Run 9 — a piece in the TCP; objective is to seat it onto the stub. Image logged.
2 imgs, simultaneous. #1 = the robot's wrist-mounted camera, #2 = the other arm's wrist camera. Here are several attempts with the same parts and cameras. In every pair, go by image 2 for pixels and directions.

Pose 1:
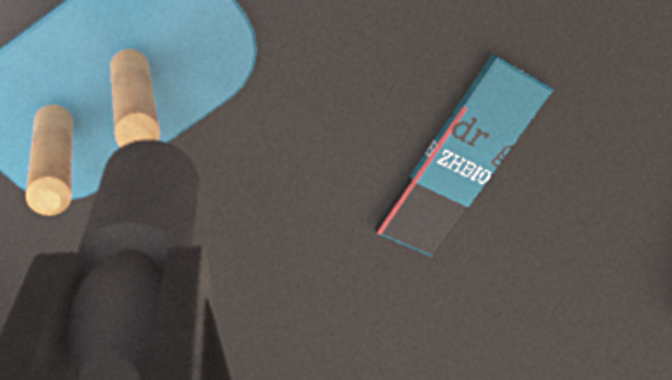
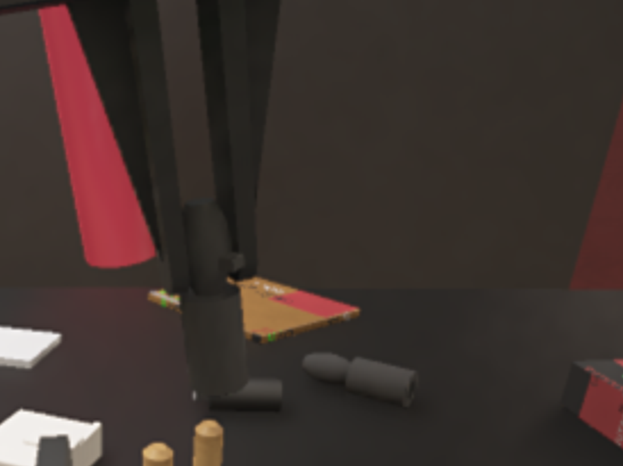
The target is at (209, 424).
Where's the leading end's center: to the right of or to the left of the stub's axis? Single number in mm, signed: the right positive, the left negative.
1.7
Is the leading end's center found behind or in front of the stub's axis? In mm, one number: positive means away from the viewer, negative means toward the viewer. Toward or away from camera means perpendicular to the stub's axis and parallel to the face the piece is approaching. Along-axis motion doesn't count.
-1.2
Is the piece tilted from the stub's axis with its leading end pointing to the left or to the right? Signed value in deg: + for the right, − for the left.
9
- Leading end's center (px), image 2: (219, 383)
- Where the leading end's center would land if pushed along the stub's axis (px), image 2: (216, 426)
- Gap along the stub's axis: 11.7 mm

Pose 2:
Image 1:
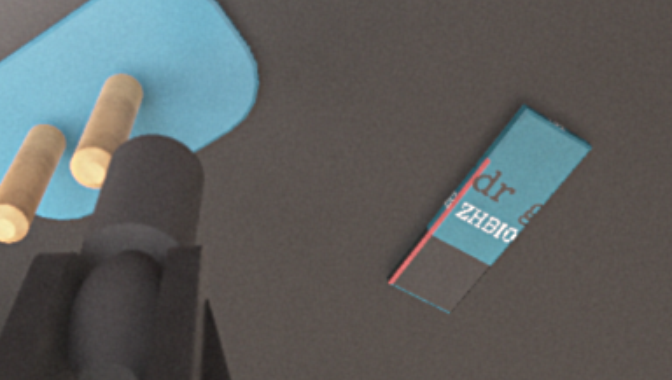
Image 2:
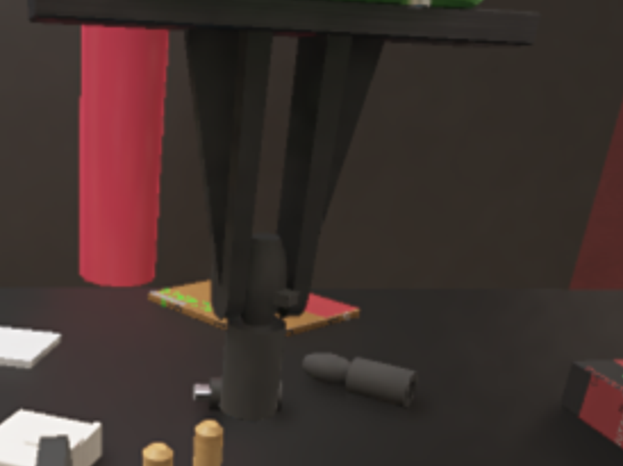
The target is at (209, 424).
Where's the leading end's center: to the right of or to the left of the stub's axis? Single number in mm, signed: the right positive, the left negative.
9.2
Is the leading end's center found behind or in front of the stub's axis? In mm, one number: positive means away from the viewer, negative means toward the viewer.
4.4
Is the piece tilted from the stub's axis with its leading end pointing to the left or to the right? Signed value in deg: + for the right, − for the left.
-1
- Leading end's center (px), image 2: (247, 408)
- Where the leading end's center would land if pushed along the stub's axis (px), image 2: (247, 419)
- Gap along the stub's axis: 3.0 mm

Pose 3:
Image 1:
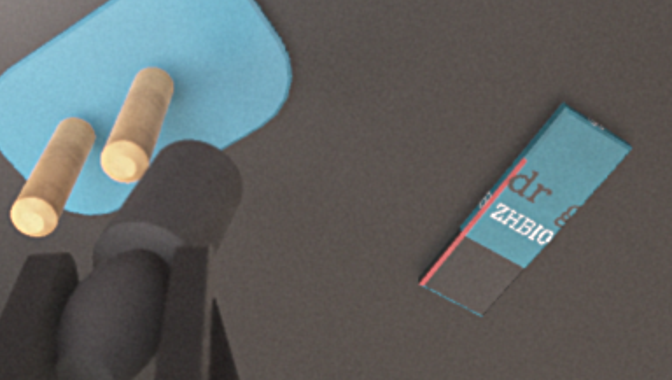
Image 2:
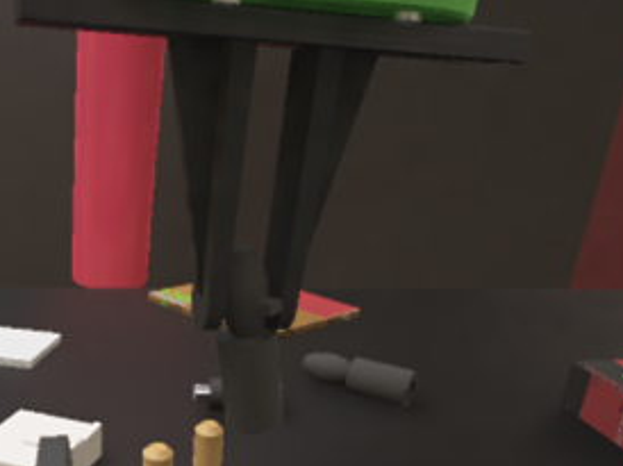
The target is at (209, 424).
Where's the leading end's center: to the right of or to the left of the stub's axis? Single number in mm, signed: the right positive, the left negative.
11.0
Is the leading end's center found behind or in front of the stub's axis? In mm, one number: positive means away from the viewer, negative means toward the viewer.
2.0
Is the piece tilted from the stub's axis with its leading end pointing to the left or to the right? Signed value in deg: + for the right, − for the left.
9
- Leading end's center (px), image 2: (254, 419)
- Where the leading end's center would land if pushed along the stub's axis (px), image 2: (254, 423)
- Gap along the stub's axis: 1.3 mm

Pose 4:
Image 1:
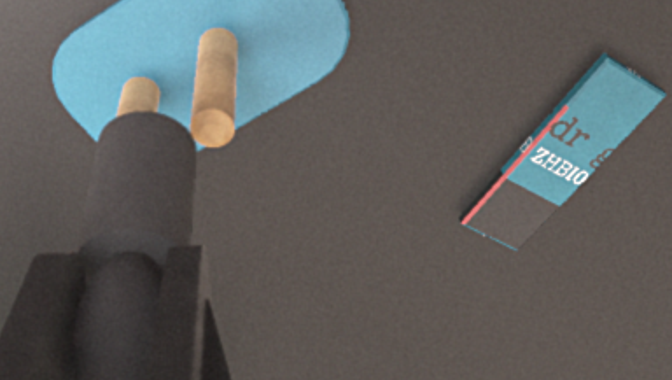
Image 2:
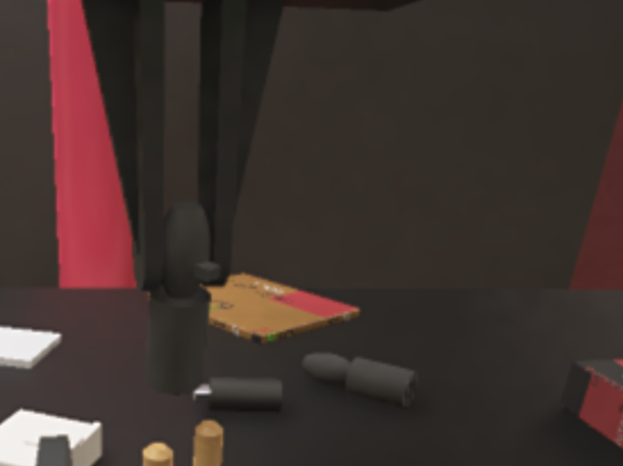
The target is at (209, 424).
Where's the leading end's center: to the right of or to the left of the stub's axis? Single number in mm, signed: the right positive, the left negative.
-9.4
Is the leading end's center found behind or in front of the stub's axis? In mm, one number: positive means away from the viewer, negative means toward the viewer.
2.0
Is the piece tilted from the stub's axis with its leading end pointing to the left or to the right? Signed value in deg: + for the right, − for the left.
-2
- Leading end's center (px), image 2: (173, 380)
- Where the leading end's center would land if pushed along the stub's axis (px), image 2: (172, 418)
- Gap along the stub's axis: 10.5 mm

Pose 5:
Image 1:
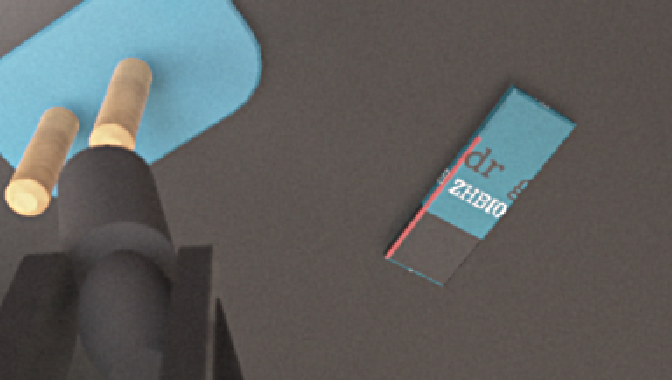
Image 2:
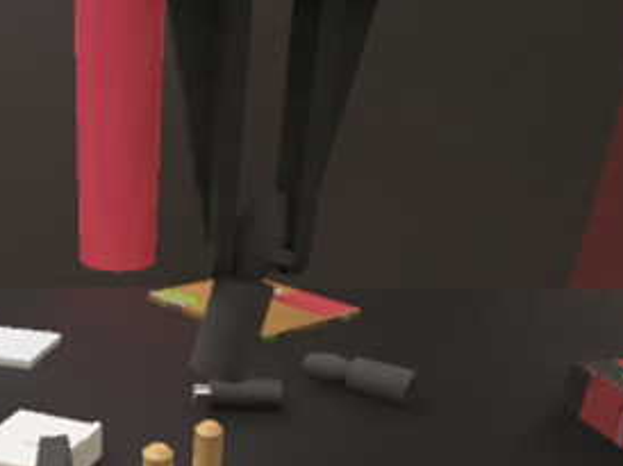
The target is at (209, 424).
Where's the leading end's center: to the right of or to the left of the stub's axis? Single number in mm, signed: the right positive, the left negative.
1.2
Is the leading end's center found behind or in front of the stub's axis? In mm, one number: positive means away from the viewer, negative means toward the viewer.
0.9
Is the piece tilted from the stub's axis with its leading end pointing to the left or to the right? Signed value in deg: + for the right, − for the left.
-12
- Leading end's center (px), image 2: (217, 372)
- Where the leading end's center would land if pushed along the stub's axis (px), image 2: (214, 422)
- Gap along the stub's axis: 13.6 mm
